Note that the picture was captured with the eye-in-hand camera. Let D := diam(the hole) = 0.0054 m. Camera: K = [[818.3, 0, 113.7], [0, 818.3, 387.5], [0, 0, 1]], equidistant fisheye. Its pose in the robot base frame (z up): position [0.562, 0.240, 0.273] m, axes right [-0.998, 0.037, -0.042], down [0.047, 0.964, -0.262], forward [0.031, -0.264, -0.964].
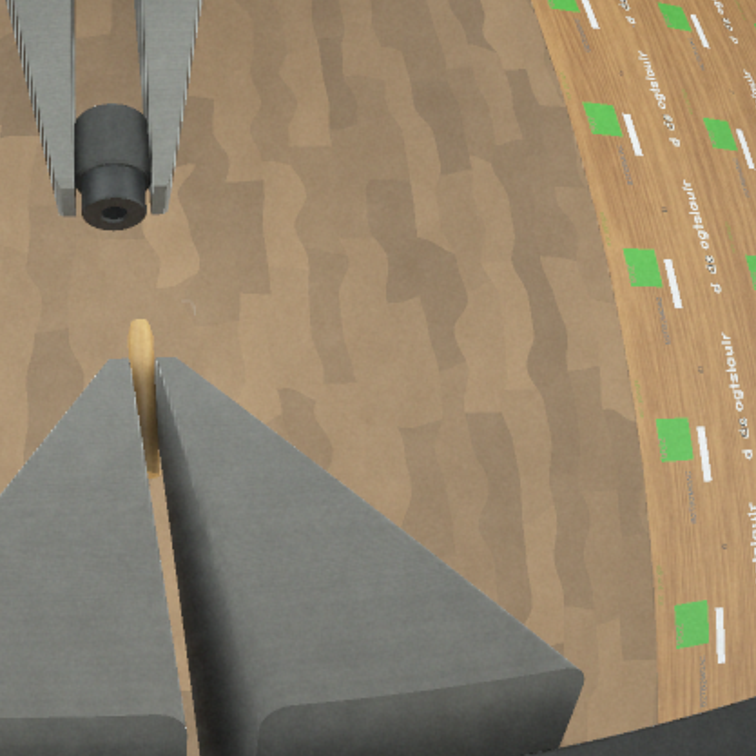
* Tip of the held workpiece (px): [139, 322]
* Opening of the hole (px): [114, 214]
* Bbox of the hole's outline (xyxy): [102, 208, 126, 221]
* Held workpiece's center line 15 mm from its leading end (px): [143, 394]
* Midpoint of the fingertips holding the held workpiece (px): [142, 391]
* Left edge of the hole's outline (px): [102, 215]
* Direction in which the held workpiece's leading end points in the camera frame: [-0.03, -0.94, 0.35]
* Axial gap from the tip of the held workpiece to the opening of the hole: 28.9 mm
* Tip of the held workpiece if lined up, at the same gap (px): [119, 335]
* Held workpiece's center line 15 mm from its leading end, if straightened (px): [143, 394]
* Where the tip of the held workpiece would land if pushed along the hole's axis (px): [133, 199]
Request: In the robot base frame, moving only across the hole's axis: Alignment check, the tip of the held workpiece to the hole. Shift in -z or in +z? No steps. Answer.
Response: -z
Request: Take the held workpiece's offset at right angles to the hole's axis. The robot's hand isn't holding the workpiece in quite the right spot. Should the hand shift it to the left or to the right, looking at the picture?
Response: It should shift it to the left.
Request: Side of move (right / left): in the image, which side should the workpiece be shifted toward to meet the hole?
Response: Left
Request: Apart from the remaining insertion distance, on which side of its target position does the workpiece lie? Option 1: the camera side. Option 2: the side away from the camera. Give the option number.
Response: 1
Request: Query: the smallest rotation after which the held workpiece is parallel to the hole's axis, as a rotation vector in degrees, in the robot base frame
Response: [0, 0, 0]
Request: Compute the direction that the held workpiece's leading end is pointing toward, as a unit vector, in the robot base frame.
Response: [0.00, -1.00, -0.09]
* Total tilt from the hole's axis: 0°
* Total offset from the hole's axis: 7.1 mm
